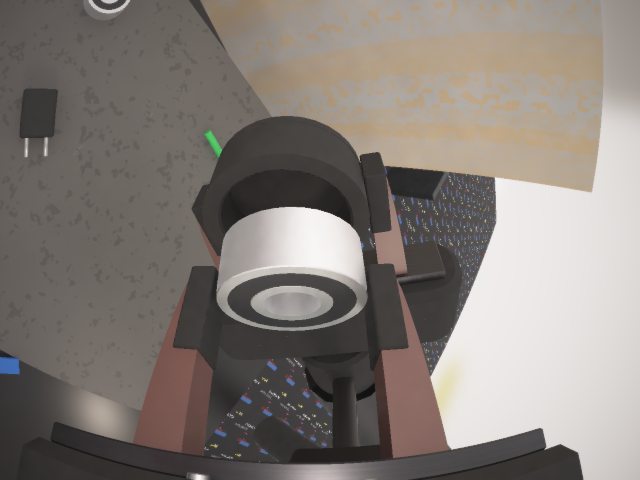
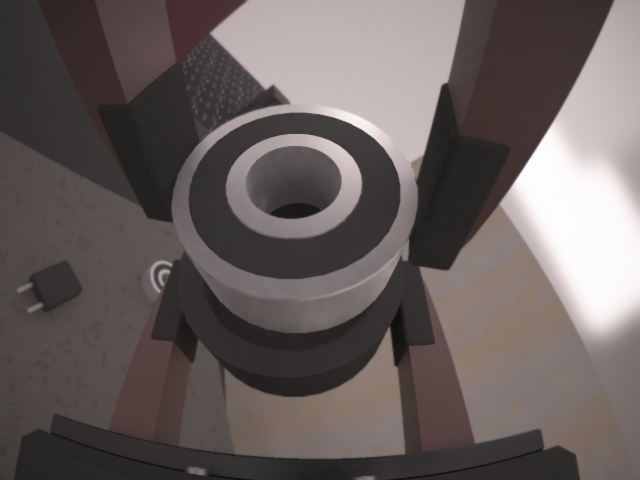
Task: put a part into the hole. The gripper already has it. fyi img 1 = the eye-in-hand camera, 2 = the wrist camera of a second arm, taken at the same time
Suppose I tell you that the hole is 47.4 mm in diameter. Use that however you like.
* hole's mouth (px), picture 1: [285, 224]
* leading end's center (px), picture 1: [291, 252]
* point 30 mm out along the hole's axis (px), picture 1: [280, 295]
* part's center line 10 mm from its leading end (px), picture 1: [291, 279]
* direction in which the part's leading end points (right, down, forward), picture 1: [-0.05, -0.80, 0.59]
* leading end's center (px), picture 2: [297, 233]
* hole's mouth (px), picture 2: [289, 262]
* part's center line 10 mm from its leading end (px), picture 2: [295, 208]
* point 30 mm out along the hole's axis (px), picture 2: [279, 177]
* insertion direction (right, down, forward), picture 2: [-0.01, 0.61, 0.79]
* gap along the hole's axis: 13 mm
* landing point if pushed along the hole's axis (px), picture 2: [299, 264]
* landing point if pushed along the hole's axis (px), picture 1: [293, 224]
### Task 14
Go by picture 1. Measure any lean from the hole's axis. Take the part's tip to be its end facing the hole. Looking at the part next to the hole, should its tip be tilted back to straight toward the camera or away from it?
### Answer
Its tip should be tilted back away from the camera.
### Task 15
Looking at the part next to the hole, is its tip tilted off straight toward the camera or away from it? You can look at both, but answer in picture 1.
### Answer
Its tip is tilted off toward the camera.
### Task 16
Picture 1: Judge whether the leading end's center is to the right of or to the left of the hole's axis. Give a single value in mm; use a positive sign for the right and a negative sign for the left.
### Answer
3
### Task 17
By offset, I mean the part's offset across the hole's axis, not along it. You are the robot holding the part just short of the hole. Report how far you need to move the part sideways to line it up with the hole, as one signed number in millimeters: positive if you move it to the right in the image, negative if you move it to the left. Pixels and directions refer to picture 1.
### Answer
-3 mm
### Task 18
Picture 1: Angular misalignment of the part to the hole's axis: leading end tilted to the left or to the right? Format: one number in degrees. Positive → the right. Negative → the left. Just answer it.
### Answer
-3
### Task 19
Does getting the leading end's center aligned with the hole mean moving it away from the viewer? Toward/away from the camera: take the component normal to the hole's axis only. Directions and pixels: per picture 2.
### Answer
yes
